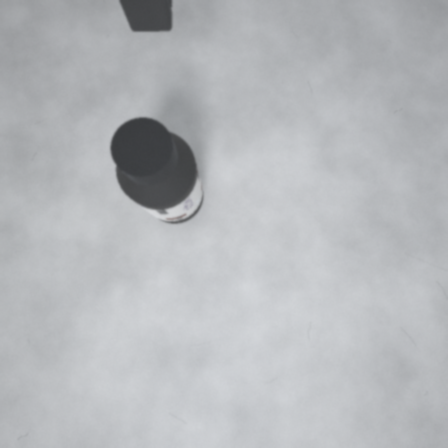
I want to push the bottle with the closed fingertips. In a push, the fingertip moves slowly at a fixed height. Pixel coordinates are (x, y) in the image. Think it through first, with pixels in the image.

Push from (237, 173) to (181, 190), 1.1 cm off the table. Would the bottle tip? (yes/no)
Center of mass: (164, 180)
The push is 1.1 cm up, and the edge of the base is 2.2 cm past the center of mass.
Tipping takes table friction over about 2.0, and most tables have less.
Answer: no
